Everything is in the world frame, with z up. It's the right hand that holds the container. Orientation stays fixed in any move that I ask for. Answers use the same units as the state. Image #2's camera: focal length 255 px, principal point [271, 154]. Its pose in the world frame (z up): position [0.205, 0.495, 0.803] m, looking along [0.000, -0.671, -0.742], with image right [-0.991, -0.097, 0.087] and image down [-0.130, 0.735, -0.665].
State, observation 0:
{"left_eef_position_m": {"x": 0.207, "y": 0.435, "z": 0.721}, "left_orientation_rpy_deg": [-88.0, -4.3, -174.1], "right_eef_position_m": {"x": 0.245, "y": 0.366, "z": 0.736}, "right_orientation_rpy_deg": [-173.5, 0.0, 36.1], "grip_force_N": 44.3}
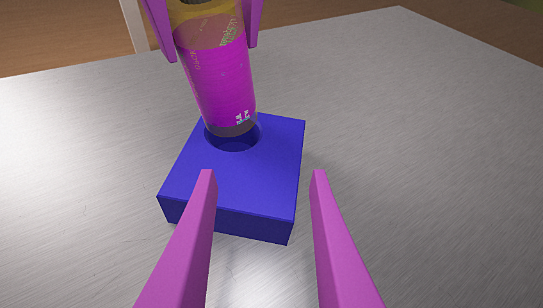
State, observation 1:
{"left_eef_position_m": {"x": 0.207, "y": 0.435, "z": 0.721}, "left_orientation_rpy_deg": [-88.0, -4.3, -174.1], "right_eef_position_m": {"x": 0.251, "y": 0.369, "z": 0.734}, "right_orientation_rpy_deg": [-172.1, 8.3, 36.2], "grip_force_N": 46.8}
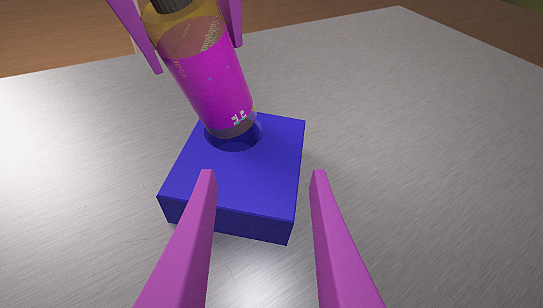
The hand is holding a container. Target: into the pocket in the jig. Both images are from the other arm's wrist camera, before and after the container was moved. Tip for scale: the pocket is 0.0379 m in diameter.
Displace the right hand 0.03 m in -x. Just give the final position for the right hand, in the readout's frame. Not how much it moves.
{"x": 0.221, "y": 0.369, "z": 0.734}
